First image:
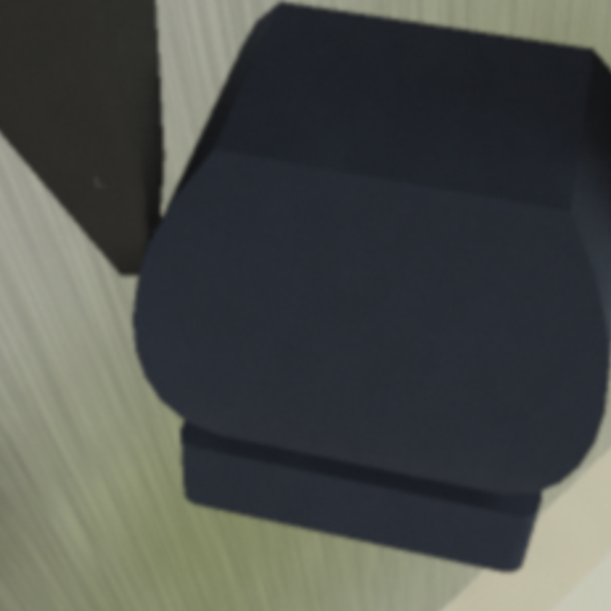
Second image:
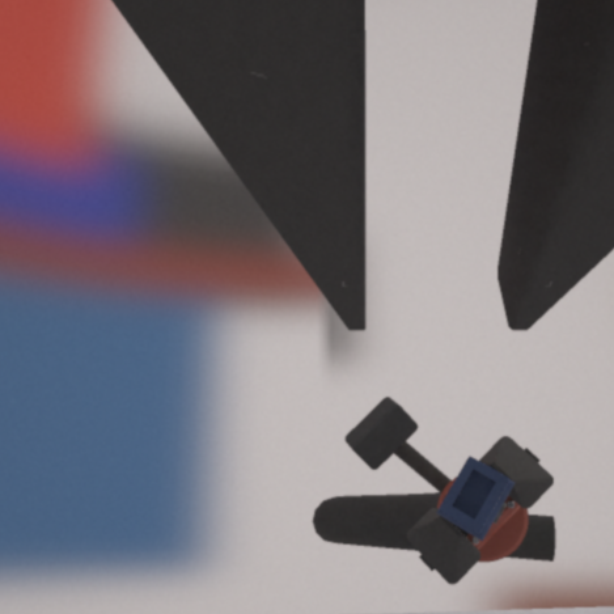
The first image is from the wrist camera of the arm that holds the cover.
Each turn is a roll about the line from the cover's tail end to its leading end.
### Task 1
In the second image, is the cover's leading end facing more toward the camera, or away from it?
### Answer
toward

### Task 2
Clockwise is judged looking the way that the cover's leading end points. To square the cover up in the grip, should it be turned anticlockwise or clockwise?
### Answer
anticlockwise
